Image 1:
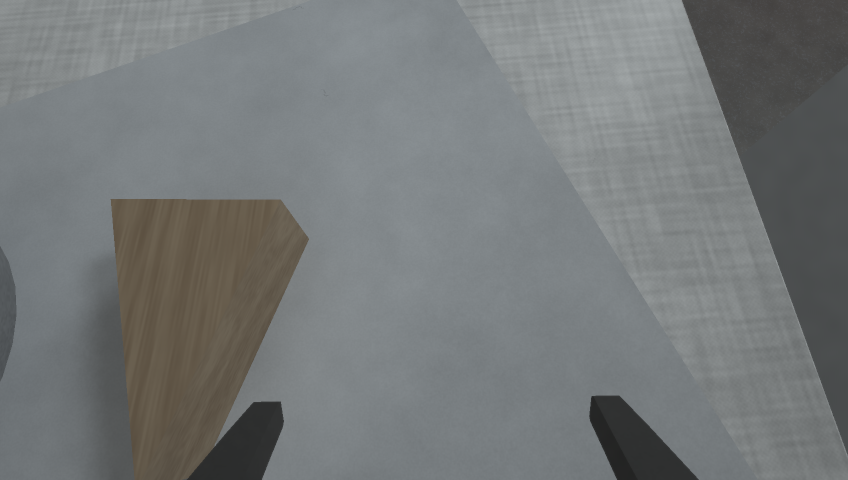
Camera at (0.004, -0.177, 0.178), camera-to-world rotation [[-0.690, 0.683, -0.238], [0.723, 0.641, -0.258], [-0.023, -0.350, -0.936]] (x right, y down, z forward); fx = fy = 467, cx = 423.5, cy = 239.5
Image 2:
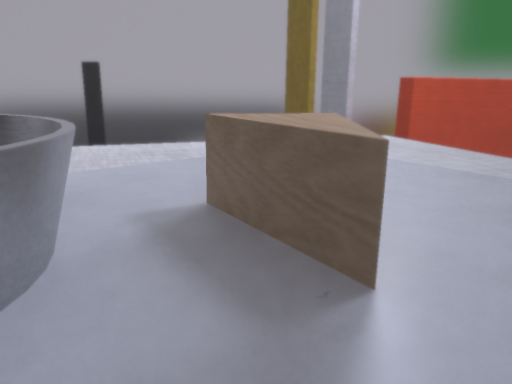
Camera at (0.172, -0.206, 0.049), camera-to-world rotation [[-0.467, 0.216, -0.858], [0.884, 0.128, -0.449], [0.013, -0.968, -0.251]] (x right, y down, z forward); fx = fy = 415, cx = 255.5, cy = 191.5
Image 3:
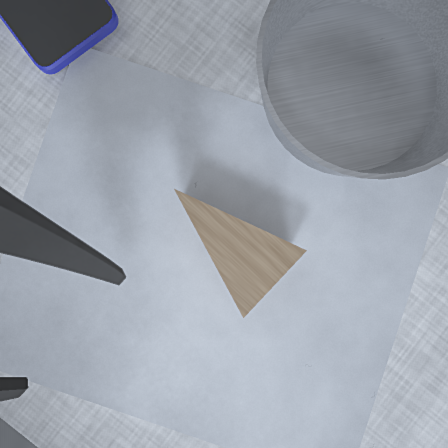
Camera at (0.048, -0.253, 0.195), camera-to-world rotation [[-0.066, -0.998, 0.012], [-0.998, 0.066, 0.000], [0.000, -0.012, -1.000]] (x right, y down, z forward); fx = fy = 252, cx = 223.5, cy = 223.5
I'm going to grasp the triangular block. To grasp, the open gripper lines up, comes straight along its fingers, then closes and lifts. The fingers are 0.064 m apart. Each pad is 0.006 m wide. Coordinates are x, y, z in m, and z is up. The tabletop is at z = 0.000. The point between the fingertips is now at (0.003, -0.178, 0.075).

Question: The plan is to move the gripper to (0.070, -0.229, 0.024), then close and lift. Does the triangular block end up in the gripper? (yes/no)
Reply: yes
